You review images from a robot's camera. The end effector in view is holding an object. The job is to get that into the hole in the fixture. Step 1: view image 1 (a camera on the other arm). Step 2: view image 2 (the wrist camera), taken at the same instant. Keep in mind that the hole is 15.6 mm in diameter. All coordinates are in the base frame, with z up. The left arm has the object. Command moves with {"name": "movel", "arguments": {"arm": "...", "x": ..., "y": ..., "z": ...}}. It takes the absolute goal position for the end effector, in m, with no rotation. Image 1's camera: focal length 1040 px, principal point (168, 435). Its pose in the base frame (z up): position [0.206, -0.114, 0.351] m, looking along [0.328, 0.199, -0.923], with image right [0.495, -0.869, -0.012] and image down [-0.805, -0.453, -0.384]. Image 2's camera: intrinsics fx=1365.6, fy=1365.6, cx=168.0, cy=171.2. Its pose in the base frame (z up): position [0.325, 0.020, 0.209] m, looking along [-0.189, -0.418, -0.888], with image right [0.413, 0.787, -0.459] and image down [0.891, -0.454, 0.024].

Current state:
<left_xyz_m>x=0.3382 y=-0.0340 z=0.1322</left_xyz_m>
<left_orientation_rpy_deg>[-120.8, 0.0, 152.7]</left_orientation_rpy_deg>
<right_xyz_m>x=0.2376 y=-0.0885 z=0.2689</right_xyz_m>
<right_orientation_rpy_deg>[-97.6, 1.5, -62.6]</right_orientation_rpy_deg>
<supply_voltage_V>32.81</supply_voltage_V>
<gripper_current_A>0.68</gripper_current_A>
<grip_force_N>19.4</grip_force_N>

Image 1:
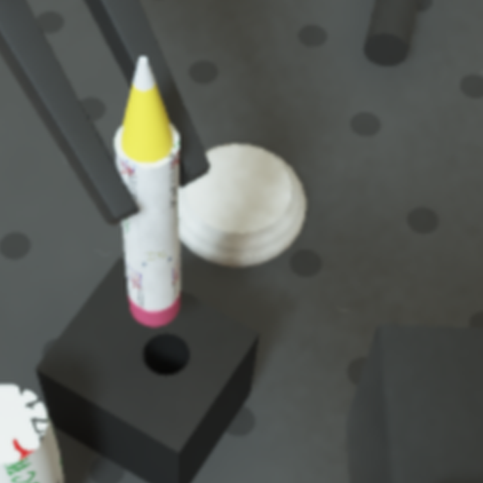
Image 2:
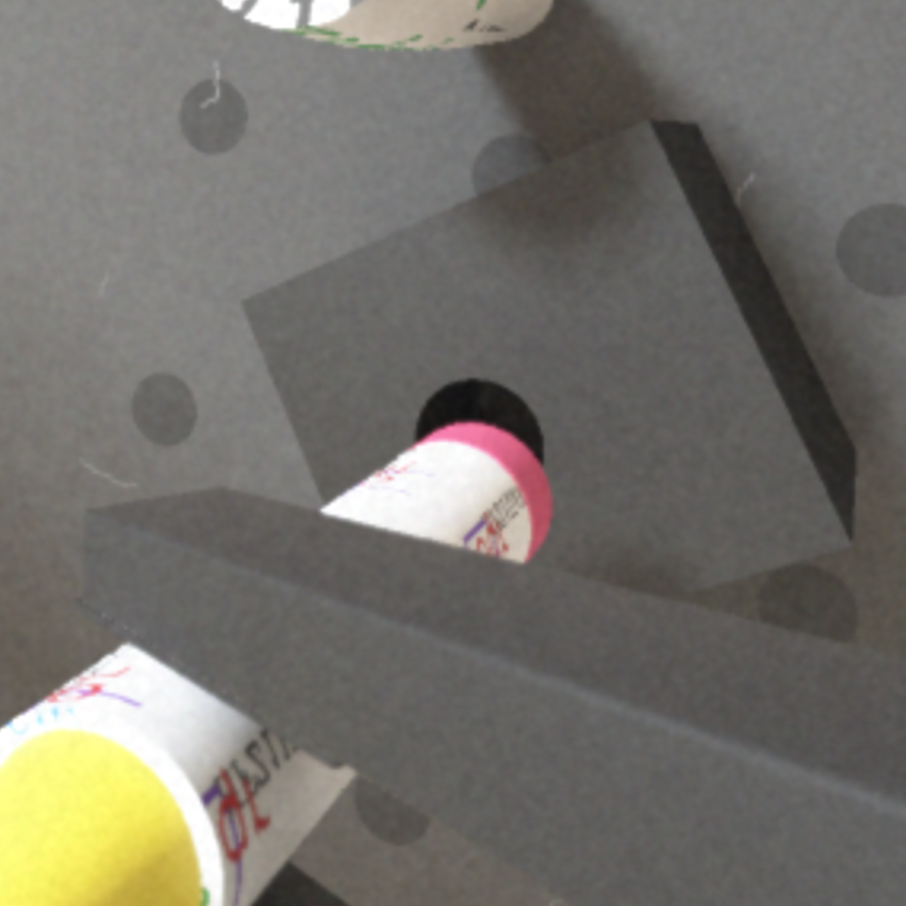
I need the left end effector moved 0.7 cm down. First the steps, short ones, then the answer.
Now at x=0.3382 y=-0.0340 z=0.1322
Move by x=0.0000 y=0.0000 z=-0.0070
x: 0.3382 + 0.0000 = 0.3382
y: -0.0340 + 0.0000 = -0.0340
z: 0.1322 - 0.0070 = 0.1252
So: {"name": "movel", "arguments": {"arm": "left", "x": 0.3382, "y": -0.0340, "z": 0.1252}}
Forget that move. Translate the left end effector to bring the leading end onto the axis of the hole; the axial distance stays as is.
{"name": "movel", "arguments": {"arm": "left", "x": 0.3354, "y": -0.0393, "z": 0.1322}}
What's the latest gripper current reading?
0.68 A
